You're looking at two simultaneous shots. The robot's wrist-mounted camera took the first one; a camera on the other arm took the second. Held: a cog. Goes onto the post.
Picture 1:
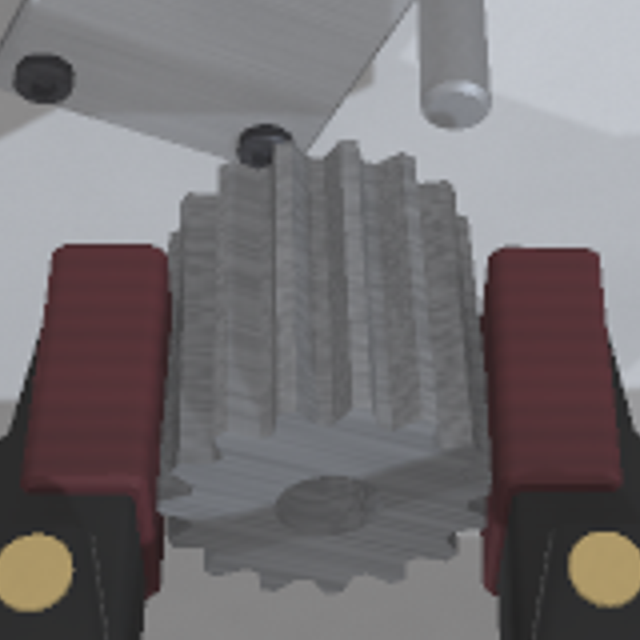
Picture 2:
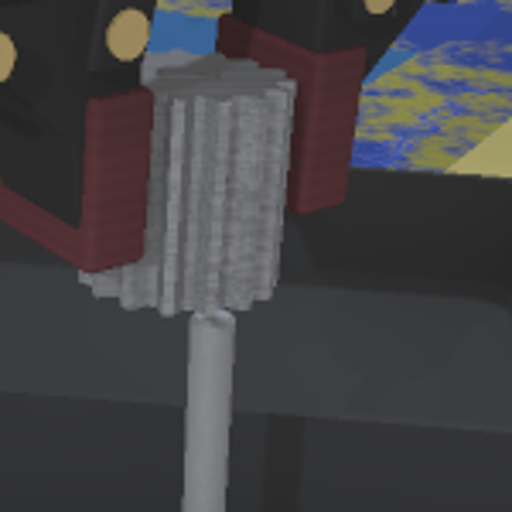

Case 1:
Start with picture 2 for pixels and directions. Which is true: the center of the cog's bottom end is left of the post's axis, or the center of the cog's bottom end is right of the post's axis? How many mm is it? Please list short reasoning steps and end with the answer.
Leading end at [177, 279], post at [213, 314]
Gap along the axis ≈ 8.6 mm
Pushed straight on, it lands at [175, 349]
Its miss has a component of 36.5 px left
Scale that way ≈ 8.43 px/mm
Offset = 36.5 / 8.43 = 4.3 mm
Answer: left, 4.3 mm
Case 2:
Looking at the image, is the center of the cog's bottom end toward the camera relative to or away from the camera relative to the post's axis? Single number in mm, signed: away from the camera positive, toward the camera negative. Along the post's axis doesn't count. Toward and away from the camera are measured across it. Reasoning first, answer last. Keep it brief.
Picture 2: leading end at [177, 279], post at [213, 314]
Picture 1: leading end at [320, 240], post at [456, 111]
Let g be the gap along the axis, d the offset away from picture 2's camera, and s the offset to the right in picture 2
s ≈ -4.3 mm
In picture 2 it looks 3.7 mm out along the axis: 0.92 g + 0.39 d = 3.7
In picture 1 it looks 9.0 mm out along the axis: 0.74 g - 0.46 d + 0.5 s = 9.0
Solving: g = 8.5 mm, d = -10.6 mm
Answer: -10.6
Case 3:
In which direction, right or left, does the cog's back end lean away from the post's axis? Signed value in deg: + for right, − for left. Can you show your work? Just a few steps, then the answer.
Leading end at [177, 279]
20 mm back along its center line: [187, 98]
If it were straight, that would be at [183, 100]
The difference has a component of 4.5 px right
At about 9.47 px/mm, that's 4.5 / 9.47 = 0.5 mm
Its back end leans asin(0.5 / 20) = 1° that way, so its leading end points left
Answer: 1
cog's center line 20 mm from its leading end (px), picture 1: [328, 473]
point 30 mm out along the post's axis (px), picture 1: [474, 450]
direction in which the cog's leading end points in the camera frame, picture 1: [-0.09, -0.67, 0.74]
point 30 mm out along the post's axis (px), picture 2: [224, 62]
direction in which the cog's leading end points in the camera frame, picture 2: [-0.06, 0.85, 0.52]
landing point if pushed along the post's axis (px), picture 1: [322, 153]
